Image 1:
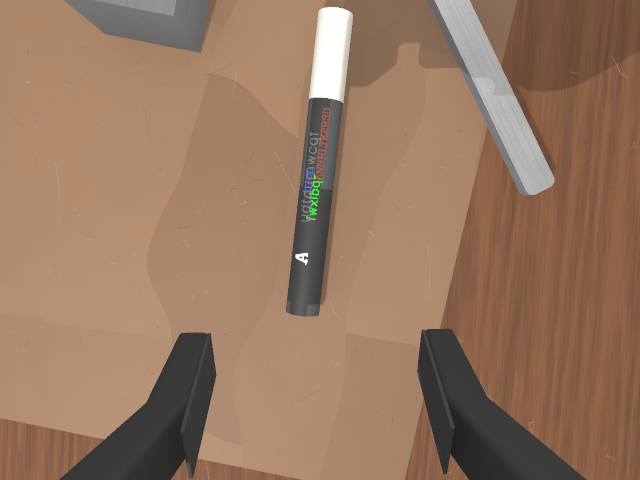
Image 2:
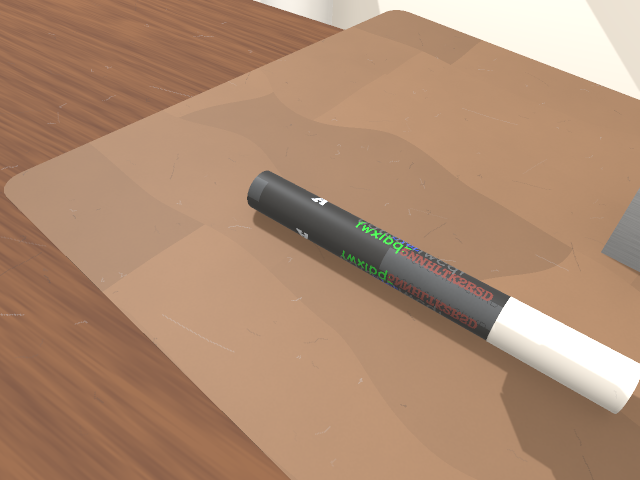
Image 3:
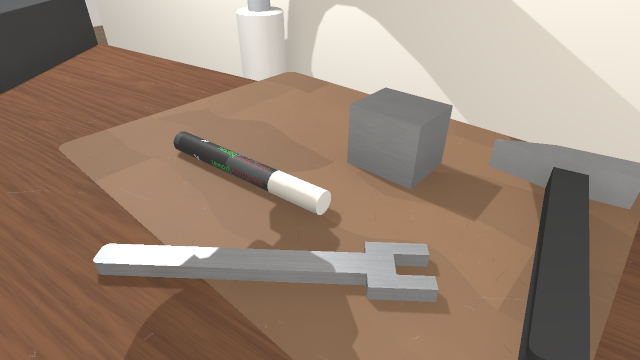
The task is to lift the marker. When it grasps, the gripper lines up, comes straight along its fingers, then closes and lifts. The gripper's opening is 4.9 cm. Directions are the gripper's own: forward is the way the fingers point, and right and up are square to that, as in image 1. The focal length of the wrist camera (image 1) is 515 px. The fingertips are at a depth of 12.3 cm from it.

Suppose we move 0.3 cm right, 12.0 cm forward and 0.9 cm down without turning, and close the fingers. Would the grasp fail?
Yes.
